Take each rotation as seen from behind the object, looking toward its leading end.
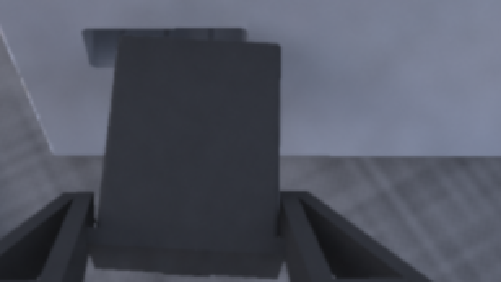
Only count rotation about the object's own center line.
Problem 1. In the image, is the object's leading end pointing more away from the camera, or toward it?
Away
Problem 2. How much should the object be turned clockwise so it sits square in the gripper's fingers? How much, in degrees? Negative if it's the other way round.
0
